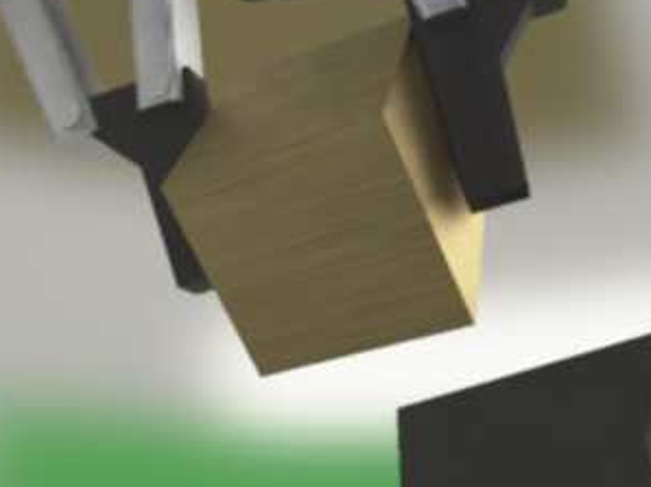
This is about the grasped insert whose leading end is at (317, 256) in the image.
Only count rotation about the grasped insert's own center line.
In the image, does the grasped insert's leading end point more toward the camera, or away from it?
toward
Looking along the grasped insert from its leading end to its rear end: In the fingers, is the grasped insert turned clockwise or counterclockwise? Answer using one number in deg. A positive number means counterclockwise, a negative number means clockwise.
+5
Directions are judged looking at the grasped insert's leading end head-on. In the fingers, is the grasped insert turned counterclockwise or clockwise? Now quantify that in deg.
counterclockwise, 5°
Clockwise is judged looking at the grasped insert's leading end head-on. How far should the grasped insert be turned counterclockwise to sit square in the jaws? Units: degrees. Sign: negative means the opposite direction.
-5
